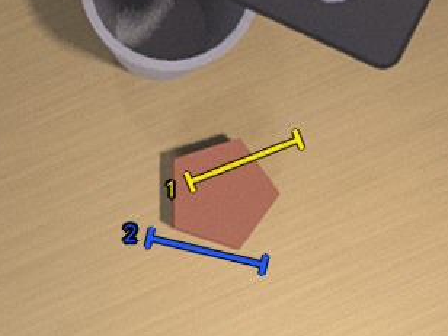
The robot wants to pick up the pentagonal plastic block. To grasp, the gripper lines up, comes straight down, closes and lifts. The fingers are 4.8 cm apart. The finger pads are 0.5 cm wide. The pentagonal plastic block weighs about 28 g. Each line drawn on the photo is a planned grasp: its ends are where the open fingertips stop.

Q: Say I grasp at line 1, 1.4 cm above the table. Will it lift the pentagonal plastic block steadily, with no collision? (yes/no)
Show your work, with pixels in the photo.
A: Open fingertips: (189, 181) and (298, 139)
Way in: a finger hits the pentagonal plastic block at (191, 189).
Answer: no
